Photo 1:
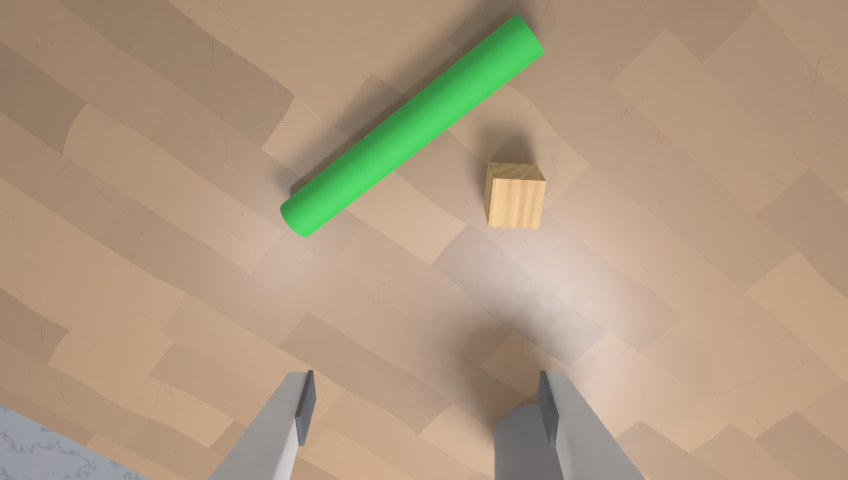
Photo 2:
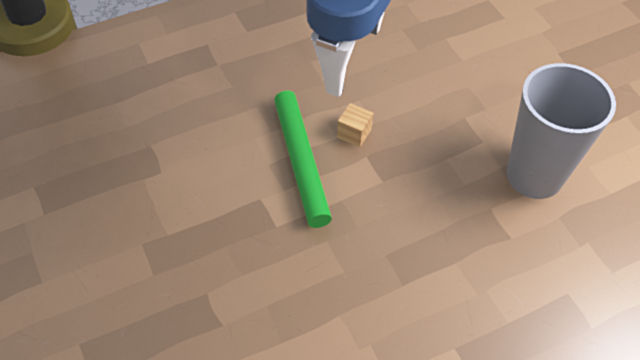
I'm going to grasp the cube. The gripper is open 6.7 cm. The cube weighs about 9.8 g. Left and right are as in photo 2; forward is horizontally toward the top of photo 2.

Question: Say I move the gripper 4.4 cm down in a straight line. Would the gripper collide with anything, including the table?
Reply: No.
